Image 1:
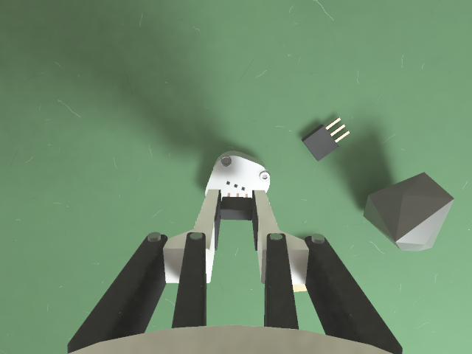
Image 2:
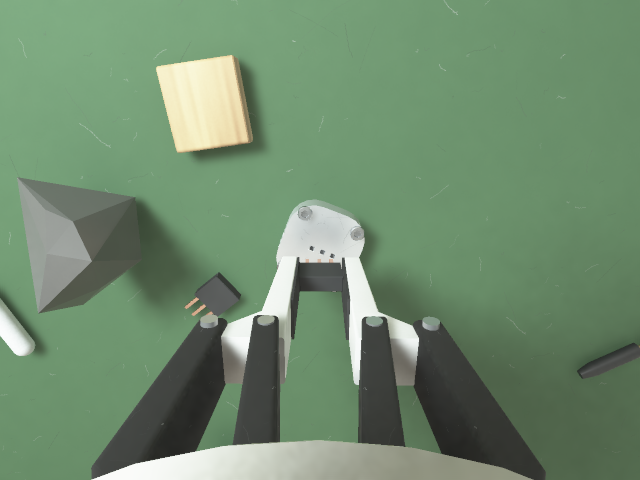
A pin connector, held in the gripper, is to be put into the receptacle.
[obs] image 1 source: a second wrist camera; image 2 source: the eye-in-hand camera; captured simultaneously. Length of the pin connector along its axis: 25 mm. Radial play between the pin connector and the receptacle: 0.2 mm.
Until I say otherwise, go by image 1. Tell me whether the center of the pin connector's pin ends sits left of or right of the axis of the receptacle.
Right

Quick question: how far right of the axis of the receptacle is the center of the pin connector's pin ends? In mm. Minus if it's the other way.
1.5

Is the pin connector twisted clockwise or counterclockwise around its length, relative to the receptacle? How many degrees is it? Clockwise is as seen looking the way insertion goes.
21° counterclockwise

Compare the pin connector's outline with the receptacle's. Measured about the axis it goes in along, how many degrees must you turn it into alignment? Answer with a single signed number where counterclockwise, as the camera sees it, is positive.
-21 degrees

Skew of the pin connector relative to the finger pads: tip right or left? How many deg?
2° right

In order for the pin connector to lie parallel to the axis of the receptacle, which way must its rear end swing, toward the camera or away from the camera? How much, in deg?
1° toward
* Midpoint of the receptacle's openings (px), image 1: [235, 186]
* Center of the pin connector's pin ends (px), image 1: [237, 194]
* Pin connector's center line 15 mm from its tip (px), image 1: [236, 205]
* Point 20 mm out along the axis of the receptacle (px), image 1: [235, 199]
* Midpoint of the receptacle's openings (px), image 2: [322, 252]
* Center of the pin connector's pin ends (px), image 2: [319, 260]
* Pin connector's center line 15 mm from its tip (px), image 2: [320, 273]
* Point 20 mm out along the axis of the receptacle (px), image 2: [322, 269]
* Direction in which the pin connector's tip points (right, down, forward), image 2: [-0.04, -0.30, 0.95]
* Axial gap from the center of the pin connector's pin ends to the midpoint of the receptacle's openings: 11.8 mm
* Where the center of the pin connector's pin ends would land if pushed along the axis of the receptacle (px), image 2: [319, 251]
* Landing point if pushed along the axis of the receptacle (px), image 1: [238, 186]
